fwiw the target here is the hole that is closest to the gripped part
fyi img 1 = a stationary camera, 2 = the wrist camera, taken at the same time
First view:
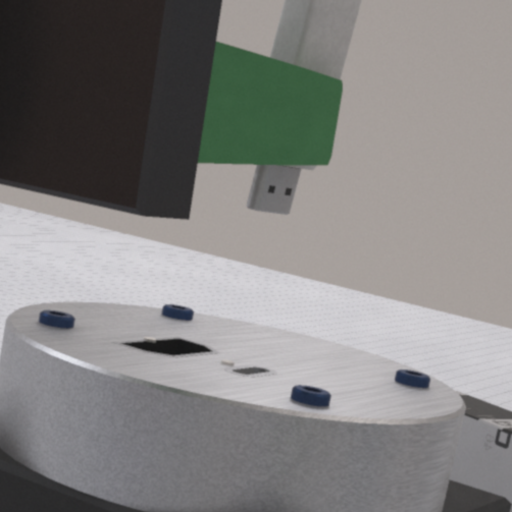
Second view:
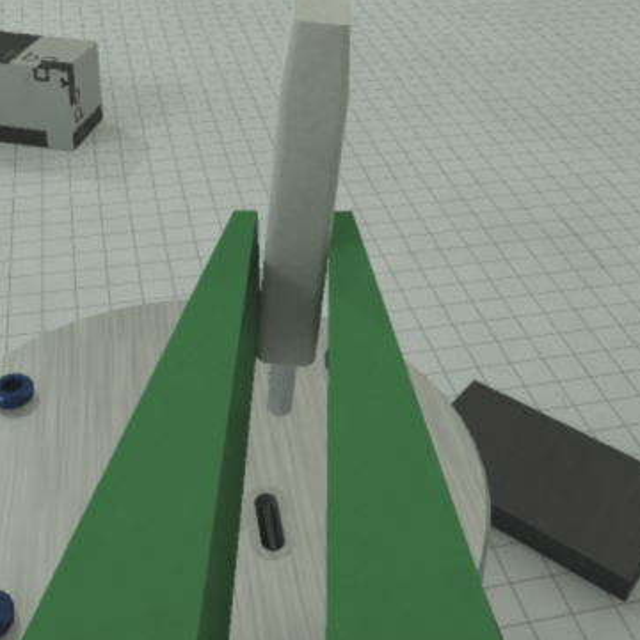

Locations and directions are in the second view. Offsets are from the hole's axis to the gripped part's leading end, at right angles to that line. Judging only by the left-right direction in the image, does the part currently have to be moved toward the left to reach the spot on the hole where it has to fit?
Yes

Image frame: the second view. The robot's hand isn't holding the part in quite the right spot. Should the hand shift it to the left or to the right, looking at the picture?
It should shift it to the left.

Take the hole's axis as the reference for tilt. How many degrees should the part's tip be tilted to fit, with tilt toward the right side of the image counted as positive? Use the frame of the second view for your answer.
4°

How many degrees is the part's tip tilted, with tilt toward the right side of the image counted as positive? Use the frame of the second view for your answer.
-4°

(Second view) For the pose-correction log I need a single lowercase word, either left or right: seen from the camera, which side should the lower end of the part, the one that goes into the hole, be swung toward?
right

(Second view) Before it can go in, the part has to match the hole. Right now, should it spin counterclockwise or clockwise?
counterclockwise

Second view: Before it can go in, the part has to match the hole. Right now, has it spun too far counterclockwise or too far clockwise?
clockwise

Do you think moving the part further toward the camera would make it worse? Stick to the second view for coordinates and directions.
Yes

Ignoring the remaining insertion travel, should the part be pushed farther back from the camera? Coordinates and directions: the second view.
Yes.
